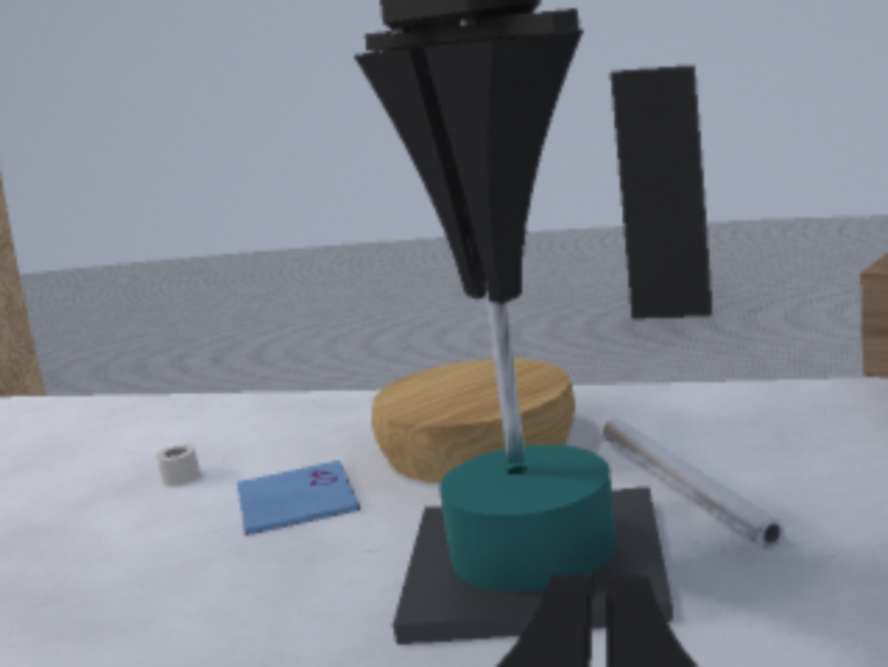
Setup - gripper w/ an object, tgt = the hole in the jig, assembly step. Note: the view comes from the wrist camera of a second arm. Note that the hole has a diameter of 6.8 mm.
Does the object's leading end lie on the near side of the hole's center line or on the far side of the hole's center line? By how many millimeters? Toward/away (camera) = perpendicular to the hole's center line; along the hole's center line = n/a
Can't tell exactly from this view: probably between 6.0 mm to the near side and 5.0 mm to the far side. I'd look again from closer, or from another side.
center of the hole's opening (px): (517, 469)
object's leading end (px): (516, 459)
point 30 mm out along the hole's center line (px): (506, 382)
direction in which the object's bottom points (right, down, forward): [0.09, 0.95, 0.30]
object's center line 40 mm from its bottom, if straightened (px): (501, 341)
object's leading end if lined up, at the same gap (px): (516, 459)
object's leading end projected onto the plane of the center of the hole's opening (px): (517, 469)
